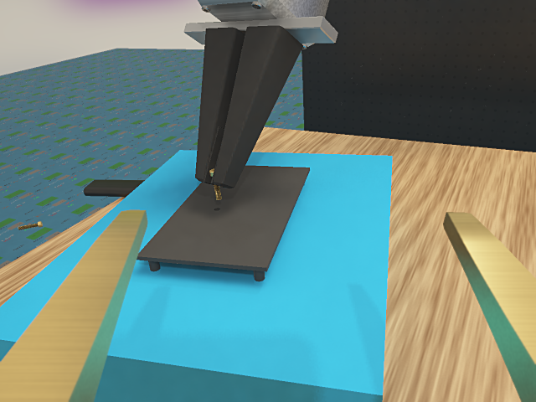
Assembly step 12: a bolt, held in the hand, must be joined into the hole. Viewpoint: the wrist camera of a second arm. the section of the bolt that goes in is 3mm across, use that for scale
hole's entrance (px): [217, 209]
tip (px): [219, 199]
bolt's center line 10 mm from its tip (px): [215, 182]
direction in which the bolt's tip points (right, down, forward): [0.12, 0.89, 0.44]
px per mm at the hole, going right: 1.8
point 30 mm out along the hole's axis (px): [210, 158]
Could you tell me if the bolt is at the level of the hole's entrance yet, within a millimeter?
no
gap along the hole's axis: 7.1 mm
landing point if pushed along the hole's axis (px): [220, 210]
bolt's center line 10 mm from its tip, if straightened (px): [217, 182]
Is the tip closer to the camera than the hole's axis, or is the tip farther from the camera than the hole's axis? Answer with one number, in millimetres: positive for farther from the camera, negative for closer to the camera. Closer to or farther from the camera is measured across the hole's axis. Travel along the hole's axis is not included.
-2.1
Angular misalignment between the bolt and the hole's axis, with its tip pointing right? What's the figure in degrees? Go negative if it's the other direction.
3.4
